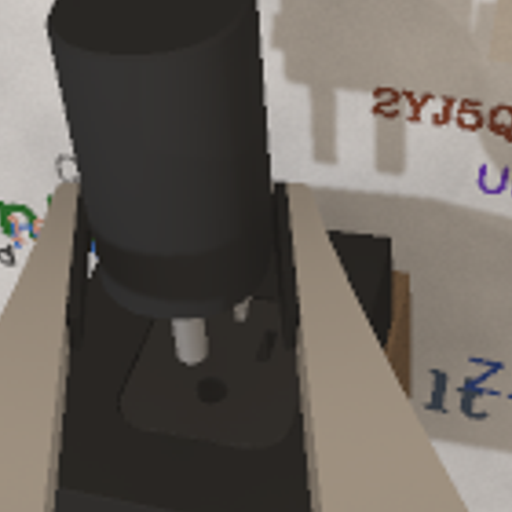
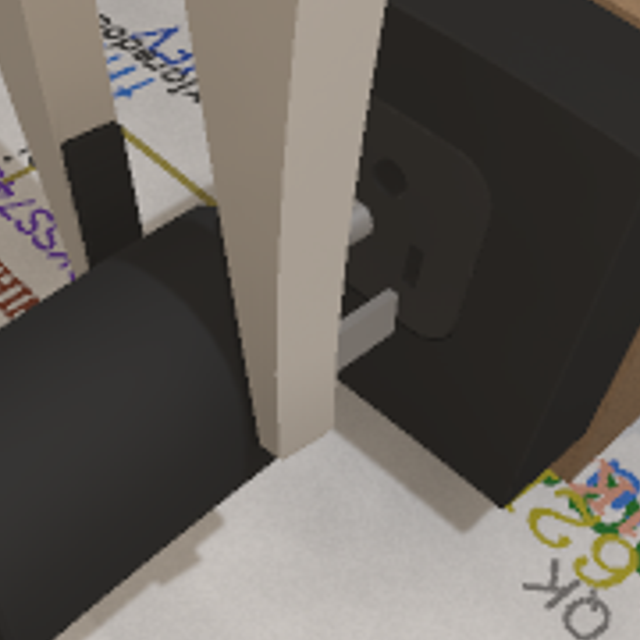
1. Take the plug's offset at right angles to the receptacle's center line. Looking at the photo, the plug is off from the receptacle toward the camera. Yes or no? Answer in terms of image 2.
Yes

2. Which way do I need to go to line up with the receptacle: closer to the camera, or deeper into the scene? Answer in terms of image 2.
Deeper into the scene.

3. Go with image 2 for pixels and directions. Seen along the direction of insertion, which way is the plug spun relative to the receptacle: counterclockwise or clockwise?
It's spun counterclockwise.

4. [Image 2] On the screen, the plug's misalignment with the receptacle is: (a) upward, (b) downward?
(b) downward

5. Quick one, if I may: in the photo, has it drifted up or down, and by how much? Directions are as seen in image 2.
Down, 2.7 mm
